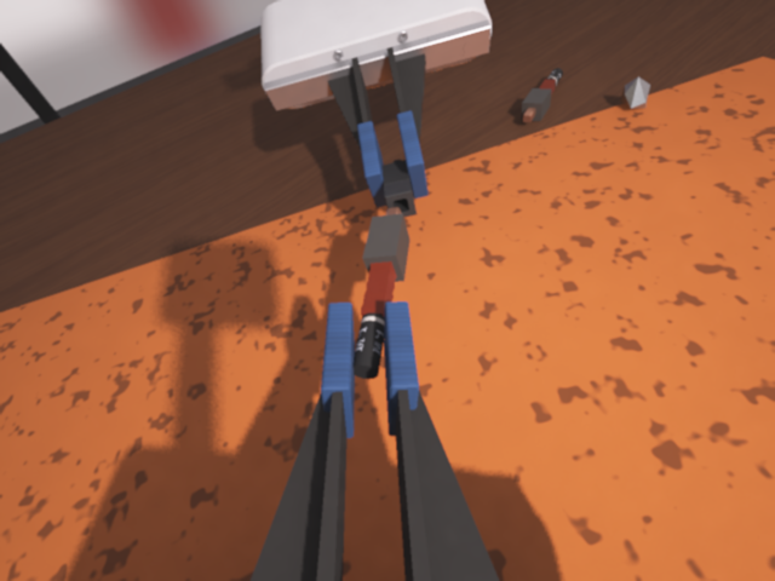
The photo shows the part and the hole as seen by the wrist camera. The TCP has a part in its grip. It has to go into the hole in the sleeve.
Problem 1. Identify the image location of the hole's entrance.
(401, 206)
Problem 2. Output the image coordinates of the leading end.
(394, 212)
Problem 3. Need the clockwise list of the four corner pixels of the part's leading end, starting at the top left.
(387, 208), (398, 206), (401, 215), (390, 217)
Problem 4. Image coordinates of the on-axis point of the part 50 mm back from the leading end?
(376, 307)
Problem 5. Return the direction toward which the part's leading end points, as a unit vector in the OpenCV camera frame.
[0.13, -0.77, 0.63]
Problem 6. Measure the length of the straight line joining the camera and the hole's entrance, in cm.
16.8 cm
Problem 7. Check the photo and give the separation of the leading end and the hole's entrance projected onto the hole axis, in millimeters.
3 mm
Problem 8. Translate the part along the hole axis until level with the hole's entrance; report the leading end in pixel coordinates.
(394, 208)
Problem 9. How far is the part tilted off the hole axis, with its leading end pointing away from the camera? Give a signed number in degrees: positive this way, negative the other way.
-9
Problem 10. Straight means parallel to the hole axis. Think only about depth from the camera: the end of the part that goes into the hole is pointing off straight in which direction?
Toward the camera
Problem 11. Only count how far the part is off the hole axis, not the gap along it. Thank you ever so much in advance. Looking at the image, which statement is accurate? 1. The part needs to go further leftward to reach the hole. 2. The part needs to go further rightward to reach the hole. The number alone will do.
2
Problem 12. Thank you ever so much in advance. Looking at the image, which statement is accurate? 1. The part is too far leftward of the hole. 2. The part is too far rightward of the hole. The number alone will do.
1
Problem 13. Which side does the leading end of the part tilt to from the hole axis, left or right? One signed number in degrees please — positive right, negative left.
11
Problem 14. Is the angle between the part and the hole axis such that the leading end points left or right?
right
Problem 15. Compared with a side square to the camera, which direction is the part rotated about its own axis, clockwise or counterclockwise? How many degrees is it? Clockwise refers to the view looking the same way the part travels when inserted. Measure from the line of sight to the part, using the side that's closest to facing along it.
counterclockwise, 22 deg
